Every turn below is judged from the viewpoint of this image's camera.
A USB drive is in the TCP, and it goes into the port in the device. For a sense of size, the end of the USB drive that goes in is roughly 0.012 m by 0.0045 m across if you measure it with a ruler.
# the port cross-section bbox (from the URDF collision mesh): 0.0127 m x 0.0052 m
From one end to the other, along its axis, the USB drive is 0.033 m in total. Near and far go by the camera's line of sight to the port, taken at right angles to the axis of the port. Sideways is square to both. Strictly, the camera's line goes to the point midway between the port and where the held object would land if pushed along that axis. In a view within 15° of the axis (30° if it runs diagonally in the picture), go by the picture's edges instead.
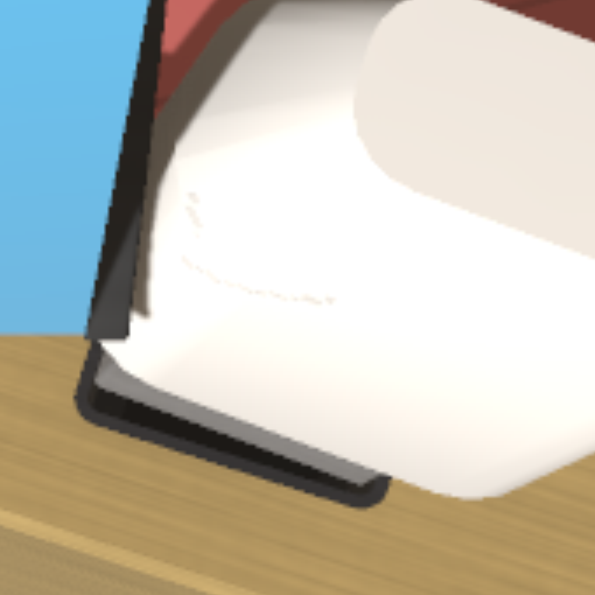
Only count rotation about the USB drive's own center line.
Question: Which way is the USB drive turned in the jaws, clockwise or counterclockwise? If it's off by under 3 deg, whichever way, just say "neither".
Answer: Clockwise

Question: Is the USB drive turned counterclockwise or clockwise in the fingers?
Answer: Clockwise
